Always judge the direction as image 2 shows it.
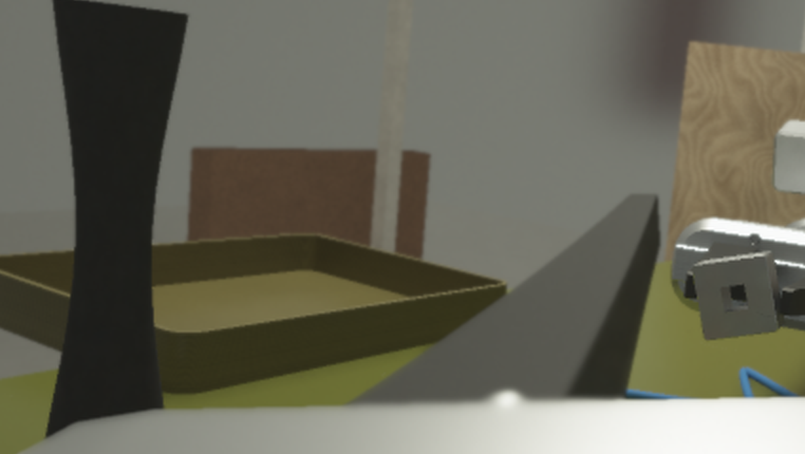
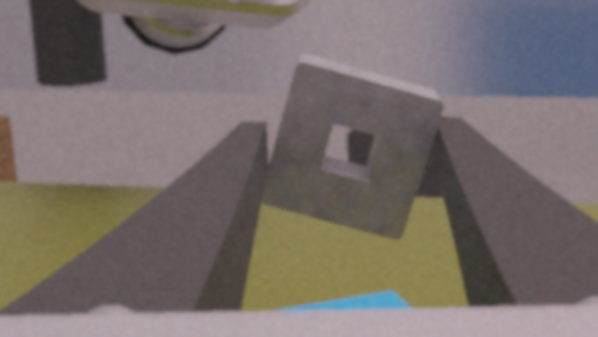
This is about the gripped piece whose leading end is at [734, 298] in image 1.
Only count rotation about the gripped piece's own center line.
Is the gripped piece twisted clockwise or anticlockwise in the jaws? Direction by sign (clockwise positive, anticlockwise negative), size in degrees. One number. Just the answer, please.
17
